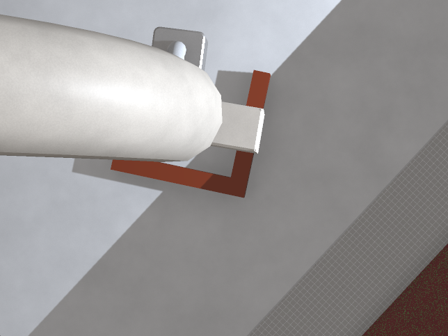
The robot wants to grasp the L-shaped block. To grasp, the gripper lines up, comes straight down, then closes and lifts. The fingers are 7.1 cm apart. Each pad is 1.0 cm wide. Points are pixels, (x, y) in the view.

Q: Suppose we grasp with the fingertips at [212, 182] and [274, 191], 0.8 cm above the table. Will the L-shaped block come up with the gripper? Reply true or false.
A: false
